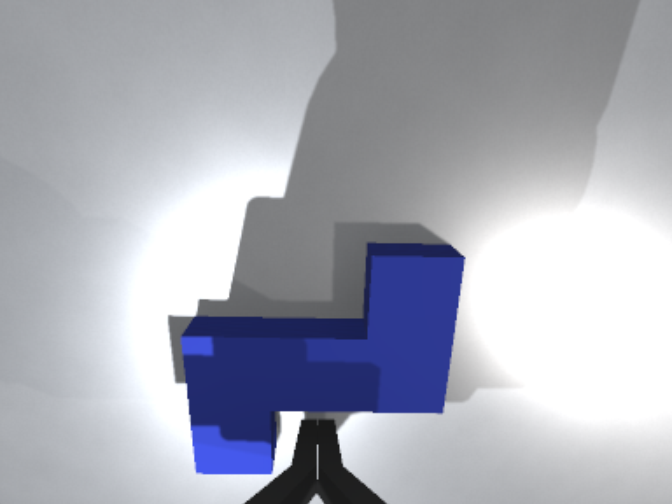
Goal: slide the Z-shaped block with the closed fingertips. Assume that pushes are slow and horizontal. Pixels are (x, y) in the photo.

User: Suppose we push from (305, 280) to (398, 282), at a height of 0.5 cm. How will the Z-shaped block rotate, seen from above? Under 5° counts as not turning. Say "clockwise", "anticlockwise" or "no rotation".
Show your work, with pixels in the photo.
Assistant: In the photo, it goes mostly right.
The center of mass is at (317, 364). Projected to the push's height, it's at (317, 359).
The push's line passes above the center of mass.
Pushing right, above the center of mass, turns it clockwise.
Answer: clockwise
